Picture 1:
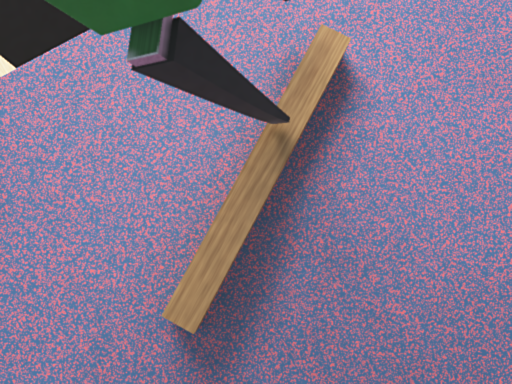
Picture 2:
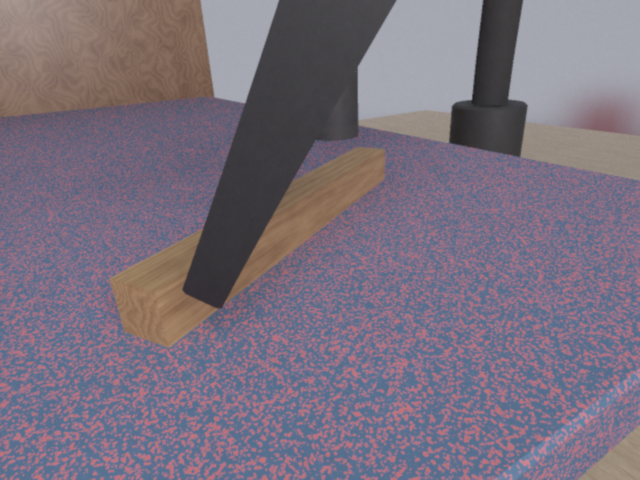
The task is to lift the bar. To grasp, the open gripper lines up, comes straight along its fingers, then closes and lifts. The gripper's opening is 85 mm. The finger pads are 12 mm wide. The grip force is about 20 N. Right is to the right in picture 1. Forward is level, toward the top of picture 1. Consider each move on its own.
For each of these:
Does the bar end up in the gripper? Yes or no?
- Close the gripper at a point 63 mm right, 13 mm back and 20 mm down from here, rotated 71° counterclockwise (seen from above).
No
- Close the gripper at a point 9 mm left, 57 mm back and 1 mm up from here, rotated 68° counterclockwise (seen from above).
No
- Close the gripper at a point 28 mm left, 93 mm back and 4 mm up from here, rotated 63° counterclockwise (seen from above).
No
